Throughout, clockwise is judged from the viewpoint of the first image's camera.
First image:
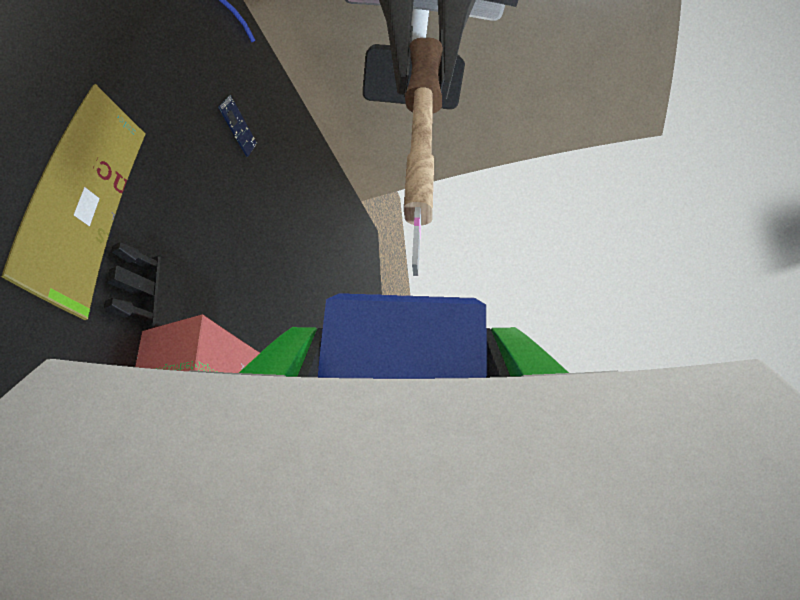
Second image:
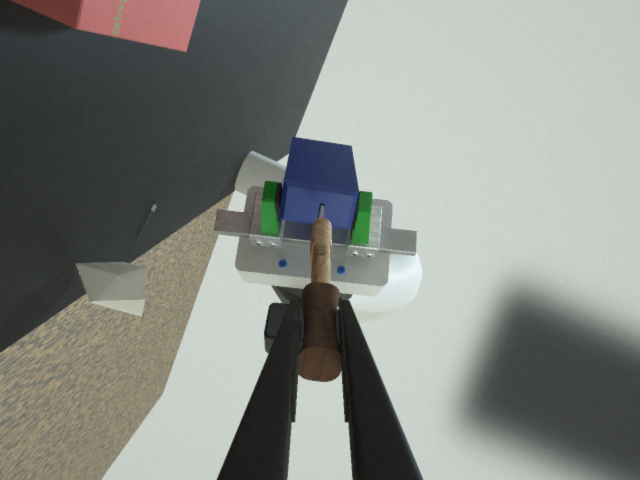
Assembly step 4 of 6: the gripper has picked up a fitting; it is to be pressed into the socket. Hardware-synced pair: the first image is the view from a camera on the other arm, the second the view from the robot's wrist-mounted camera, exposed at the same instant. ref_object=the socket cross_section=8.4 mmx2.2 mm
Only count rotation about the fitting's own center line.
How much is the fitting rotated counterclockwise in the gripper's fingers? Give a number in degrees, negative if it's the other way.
+9

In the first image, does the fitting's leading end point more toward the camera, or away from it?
toward
